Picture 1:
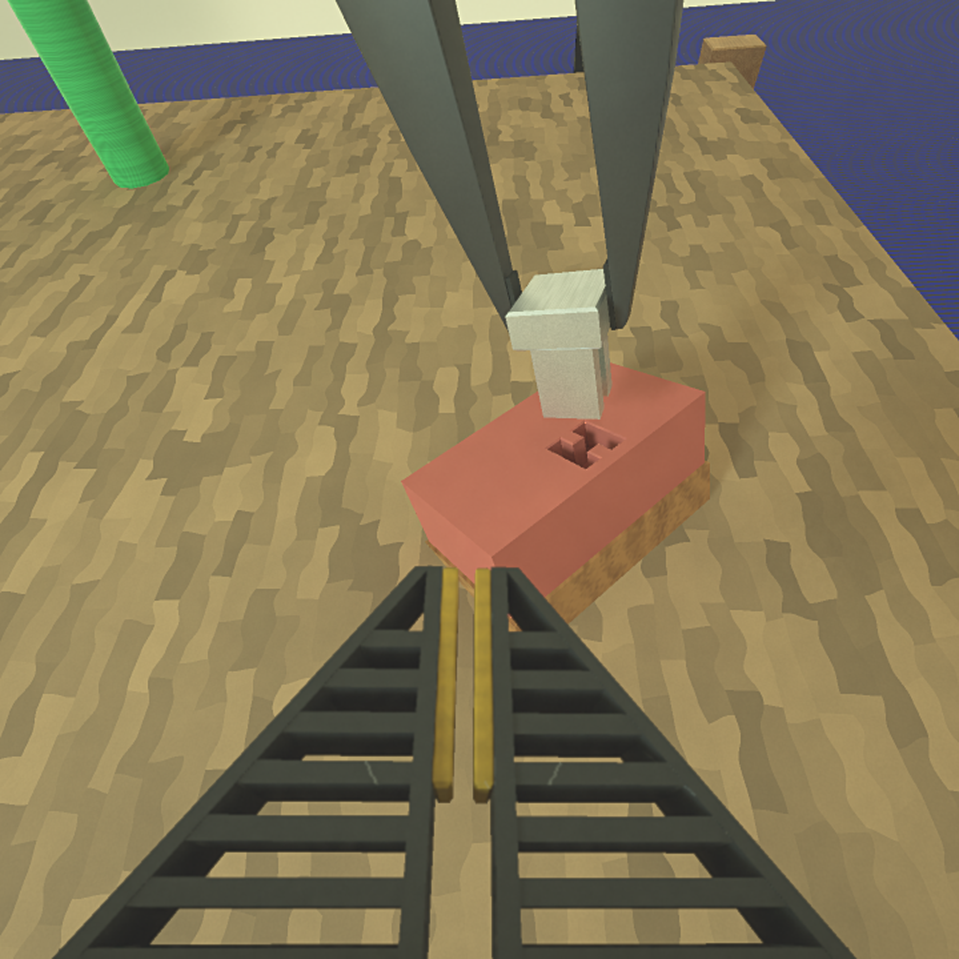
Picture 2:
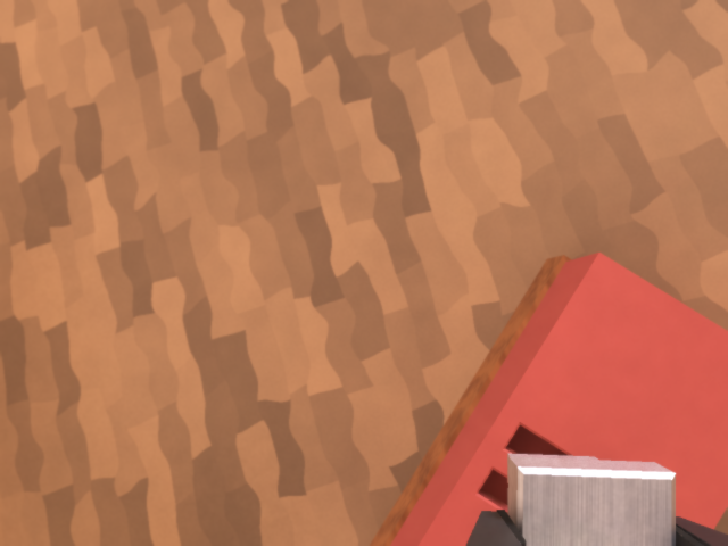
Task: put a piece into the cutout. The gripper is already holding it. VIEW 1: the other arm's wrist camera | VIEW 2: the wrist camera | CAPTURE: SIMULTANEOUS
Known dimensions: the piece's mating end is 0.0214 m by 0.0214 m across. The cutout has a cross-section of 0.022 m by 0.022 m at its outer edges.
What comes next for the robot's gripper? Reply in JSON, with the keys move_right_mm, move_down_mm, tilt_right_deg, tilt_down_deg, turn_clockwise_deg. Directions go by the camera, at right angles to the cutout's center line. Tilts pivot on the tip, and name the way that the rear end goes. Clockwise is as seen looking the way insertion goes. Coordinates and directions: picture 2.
{"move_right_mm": 0.0, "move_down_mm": 0.1, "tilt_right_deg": 1, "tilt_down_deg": 1, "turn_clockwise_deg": 31}
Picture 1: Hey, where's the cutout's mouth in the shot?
[585, 443]
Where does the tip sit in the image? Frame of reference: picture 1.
[578, 401]
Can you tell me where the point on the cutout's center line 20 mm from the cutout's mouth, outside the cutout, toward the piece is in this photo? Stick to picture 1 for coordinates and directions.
[578, 402]
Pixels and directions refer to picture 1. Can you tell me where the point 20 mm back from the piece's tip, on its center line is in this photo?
[571, 355]
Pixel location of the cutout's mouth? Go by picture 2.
[533, 481]
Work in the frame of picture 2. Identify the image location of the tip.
[550, 498]
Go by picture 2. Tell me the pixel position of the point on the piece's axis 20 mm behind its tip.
[568, 519]
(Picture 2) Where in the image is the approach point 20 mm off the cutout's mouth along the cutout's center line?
[550, 498]
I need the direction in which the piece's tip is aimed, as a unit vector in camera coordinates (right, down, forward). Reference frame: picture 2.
[0.05, 0.07, 1.00]
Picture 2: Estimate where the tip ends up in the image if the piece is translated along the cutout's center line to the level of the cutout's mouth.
[533, 480]
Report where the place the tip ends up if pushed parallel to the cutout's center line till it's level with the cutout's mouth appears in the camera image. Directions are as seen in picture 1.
[585, 443]
